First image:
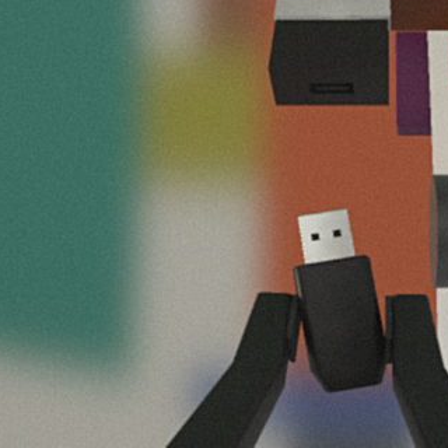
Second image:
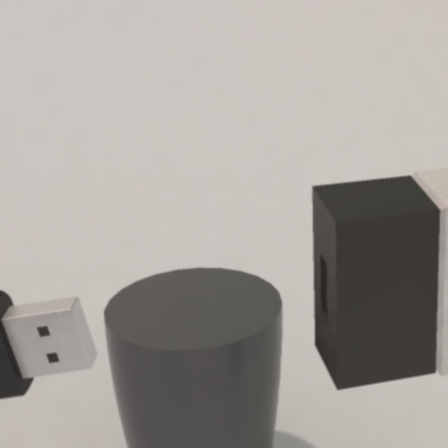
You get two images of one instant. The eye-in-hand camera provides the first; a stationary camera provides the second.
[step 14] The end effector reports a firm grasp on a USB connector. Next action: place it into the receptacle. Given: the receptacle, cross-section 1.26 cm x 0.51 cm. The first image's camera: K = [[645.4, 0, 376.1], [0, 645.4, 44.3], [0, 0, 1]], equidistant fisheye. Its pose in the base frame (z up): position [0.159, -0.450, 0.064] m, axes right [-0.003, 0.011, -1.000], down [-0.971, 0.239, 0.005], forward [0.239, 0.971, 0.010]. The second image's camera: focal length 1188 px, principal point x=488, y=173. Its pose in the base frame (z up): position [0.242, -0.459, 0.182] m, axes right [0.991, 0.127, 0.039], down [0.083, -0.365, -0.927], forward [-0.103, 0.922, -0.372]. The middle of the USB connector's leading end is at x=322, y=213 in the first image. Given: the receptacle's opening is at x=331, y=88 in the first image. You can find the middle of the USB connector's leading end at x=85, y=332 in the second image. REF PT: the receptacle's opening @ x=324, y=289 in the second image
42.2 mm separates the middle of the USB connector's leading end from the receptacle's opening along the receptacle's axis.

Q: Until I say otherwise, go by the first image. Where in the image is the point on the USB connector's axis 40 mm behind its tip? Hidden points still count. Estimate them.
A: x=351, y=374
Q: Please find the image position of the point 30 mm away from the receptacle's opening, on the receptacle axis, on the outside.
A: x=326, y=178
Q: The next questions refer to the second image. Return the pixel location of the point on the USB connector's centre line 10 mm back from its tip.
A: x=27, y=341
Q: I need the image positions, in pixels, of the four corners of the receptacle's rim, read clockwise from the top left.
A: x=320, y=252, x=327, y=264, x=327, y=325, x=321, y=312
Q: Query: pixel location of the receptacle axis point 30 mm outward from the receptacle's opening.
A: x=156, y=312
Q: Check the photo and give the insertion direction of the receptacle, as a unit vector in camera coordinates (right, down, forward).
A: [0.93, -0.10, 0.36]
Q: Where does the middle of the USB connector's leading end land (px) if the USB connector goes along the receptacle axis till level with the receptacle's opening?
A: x=329, y=297
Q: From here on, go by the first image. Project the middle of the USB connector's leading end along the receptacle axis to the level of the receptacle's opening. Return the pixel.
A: x=330, y=80
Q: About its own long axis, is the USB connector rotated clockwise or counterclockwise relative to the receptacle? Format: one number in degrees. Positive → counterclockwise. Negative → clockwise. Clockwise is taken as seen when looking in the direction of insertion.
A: -0.6
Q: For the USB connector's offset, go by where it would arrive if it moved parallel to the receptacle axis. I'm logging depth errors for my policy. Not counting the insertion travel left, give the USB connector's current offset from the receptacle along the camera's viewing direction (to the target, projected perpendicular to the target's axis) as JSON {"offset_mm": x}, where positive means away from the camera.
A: {"offset_mm": -3.6}
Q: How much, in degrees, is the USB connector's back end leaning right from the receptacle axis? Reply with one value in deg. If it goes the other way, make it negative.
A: 12.4
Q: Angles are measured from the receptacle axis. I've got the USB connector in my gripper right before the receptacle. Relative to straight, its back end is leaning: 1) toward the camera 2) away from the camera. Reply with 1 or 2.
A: 2
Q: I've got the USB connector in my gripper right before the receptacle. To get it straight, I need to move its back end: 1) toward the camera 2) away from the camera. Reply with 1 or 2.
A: 1
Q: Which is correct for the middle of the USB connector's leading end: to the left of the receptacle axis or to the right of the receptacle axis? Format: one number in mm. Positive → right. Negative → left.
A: -0.5
